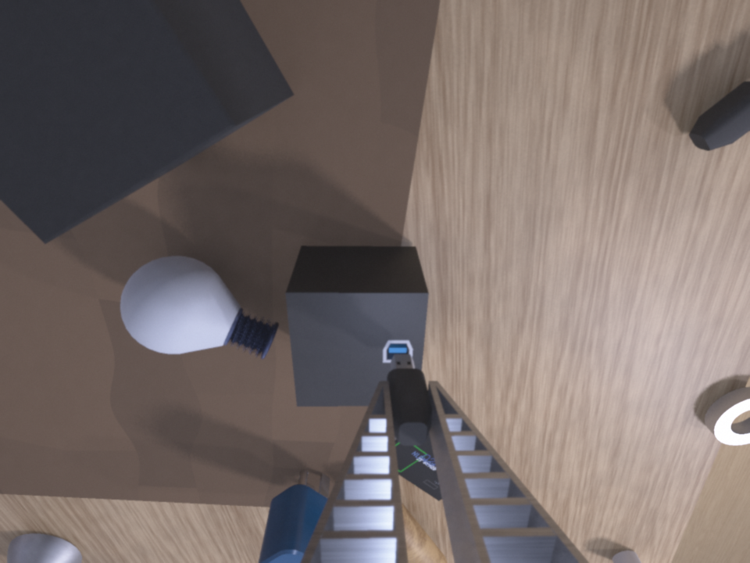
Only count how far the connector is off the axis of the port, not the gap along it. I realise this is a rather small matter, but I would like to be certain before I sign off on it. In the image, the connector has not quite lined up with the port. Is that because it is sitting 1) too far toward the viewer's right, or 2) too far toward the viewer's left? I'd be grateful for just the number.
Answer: 1

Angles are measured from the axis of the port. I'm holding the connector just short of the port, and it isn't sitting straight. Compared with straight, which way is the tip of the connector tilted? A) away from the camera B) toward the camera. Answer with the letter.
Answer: A

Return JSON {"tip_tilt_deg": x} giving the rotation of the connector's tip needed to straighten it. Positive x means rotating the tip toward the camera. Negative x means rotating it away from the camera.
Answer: {"tip_tilt_deg": 5}
